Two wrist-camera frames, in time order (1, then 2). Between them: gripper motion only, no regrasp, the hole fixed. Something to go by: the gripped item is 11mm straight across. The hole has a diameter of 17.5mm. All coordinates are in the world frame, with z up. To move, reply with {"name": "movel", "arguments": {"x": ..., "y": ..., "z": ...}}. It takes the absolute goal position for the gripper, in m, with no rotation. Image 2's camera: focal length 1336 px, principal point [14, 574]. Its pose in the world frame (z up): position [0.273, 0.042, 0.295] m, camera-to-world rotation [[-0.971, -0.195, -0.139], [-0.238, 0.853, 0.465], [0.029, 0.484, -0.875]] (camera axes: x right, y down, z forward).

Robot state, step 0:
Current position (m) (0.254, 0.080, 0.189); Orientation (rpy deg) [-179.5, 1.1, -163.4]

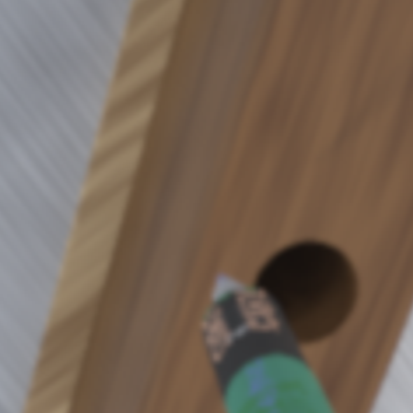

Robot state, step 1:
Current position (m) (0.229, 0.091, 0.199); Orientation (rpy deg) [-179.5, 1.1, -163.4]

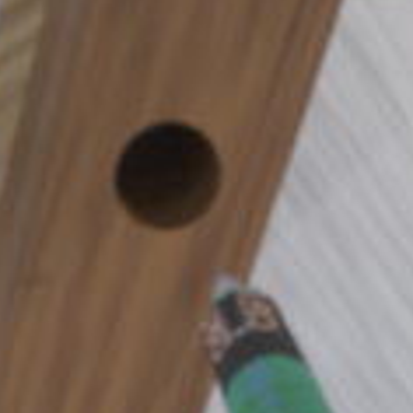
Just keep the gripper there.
{"name": "movel", "arguments": {"x": 0.229, "y": 0.091, "z": 0.199}}
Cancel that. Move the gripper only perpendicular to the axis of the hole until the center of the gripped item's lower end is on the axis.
{"name": "movel", "arguments": {"x": 0.238, "y": 0.082, "z": 0.199}}
